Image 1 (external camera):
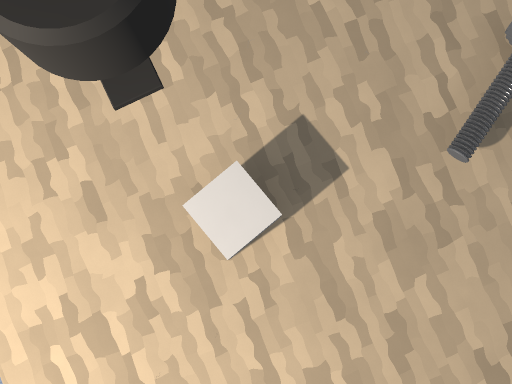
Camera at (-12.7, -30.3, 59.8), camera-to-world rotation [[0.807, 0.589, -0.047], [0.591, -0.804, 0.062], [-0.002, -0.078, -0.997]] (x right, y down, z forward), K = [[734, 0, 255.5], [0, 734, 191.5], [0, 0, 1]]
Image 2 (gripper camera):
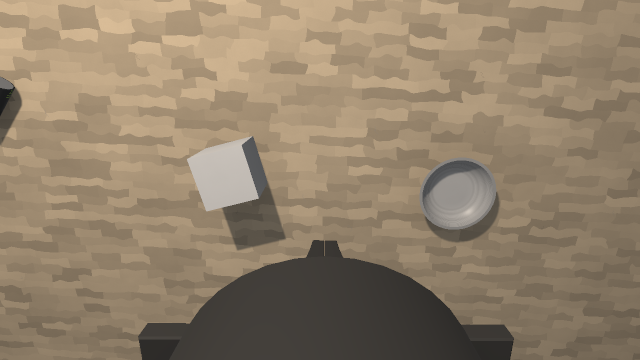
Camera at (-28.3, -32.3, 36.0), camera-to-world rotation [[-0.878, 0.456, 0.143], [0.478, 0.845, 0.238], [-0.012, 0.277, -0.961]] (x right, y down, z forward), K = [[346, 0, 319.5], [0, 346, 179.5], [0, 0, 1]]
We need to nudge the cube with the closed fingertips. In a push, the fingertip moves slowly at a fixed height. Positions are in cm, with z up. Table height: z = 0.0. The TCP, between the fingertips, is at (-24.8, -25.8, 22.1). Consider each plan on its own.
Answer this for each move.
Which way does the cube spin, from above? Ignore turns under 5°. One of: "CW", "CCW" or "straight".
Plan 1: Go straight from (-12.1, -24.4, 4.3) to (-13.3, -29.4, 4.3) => CW
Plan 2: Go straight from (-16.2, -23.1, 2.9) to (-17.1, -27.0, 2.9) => CCW
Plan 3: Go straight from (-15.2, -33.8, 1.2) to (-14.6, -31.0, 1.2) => CCW
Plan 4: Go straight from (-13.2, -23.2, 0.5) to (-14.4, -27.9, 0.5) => CW
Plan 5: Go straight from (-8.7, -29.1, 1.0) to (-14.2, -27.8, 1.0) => CCW
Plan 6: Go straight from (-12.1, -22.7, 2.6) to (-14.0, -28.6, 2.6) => CW
